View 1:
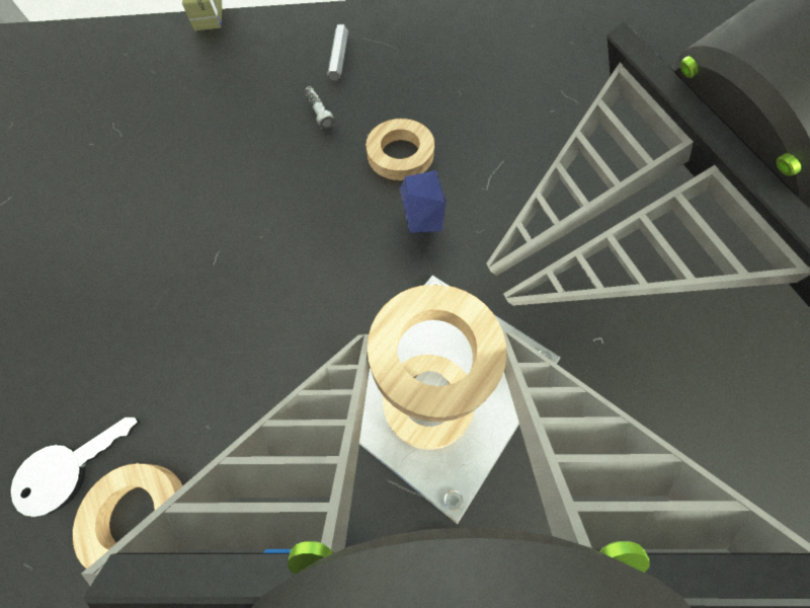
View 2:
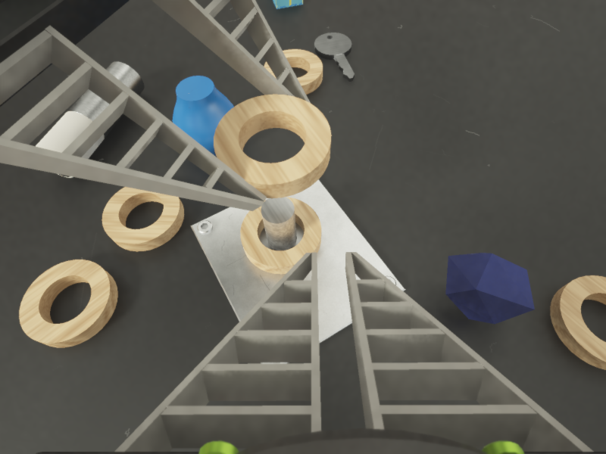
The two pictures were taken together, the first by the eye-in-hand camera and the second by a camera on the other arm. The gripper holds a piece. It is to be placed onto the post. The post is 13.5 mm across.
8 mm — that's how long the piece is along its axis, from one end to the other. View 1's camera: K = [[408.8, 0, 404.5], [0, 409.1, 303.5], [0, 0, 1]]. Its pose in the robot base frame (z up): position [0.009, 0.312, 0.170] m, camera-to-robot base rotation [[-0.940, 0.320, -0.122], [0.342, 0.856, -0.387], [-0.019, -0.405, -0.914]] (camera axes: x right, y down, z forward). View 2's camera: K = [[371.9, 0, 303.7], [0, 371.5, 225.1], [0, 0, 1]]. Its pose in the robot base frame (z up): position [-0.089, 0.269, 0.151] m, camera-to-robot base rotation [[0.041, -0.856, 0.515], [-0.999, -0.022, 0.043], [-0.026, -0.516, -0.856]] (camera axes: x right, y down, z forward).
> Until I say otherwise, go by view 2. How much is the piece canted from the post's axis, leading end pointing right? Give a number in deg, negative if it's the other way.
0
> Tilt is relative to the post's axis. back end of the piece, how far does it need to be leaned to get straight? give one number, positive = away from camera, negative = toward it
+3°
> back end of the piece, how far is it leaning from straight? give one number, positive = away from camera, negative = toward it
-3°
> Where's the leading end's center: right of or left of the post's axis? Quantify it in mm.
right, 1.9 mm
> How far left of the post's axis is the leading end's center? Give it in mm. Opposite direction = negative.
-1.9
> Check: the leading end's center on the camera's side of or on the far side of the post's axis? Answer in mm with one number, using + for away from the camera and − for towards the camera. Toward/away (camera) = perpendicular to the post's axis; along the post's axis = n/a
-1.0
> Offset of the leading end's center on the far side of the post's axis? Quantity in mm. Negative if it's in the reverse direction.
-1.0
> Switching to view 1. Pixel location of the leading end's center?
(434, 355)
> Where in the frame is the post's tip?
(430, 389)
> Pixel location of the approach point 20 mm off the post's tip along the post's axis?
(433, 375)
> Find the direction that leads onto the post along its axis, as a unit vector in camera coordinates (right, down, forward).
[0.02, 0.41, 0.91]
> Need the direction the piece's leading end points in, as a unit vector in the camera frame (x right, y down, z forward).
[-0.02, 0.43, 0.90]
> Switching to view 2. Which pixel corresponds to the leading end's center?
(274, 152)
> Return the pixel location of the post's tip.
(277, 209)
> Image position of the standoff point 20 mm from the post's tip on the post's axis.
(272, 178)
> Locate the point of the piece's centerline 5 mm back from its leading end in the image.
(273, 141)
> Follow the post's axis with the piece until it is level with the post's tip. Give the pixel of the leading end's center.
(282, 210)
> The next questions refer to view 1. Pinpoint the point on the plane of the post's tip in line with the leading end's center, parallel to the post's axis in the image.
(430, 383)
